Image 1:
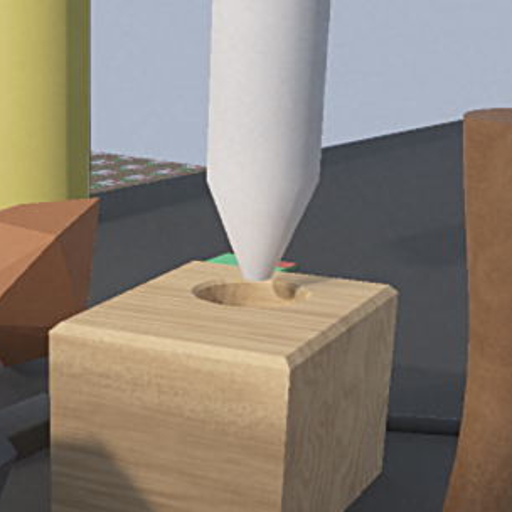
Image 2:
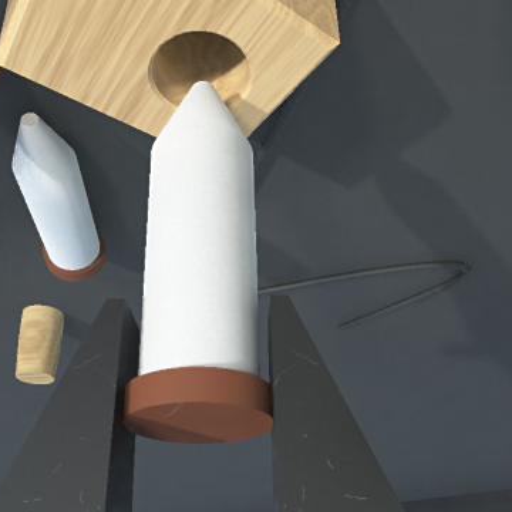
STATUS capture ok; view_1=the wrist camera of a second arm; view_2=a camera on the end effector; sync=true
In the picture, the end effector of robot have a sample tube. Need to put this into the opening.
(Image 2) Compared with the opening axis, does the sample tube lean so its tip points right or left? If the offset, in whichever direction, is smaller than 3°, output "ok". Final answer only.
ok

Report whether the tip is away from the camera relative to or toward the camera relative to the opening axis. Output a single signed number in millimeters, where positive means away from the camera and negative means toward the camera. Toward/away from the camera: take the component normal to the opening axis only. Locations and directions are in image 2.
1.4

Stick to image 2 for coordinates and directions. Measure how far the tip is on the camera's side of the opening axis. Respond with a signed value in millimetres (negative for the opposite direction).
-1.4

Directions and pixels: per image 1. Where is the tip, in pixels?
(257, 277)

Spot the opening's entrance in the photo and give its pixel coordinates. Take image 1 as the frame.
(251, 292)

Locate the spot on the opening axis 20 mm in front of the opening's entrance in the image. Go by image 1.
(255, 203)

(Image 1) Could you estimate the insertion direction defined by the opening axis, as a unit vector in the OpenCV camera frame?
[0.00, 0.92, 0.39]

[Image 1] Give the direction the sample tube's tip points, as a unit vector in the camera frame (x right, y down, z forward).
[0.00, 0.92, 0.39]

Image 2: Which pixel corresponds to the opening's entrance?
(200, 77)

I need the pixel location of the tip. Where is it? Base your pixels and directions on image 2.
(203, 90)

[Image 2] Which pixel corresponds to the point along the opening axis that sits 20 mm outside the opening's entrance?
(199, 137)

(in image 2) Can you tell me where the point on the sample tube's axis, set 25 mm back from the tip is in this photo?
(202, 167)

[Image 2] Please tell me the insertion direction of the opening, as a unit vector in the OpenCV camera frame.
[-0.01, -0.91, 0.41]

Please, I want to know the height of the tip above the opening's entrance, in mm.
3.1

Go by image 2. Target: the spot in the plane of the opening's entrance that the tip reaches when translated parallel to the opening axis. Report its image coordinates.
(203, 81)

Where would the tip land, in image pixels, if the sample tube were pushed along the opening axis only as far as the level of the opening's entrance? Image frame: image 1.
(256, 291)

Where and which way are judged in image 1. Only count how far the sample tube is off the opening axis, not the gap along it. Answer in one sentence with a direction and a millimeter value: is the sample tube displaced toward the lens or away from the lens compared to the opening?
It is displaced 0.9 mm away from the lens.

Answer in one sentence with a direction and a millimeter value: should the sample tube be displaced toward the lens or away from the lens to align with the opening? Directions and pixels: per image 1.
It should be displaced 0.9 mm toward the lens.

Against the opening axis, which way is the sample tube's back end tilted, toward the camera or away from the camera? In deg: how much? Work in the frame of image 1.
0.1° away
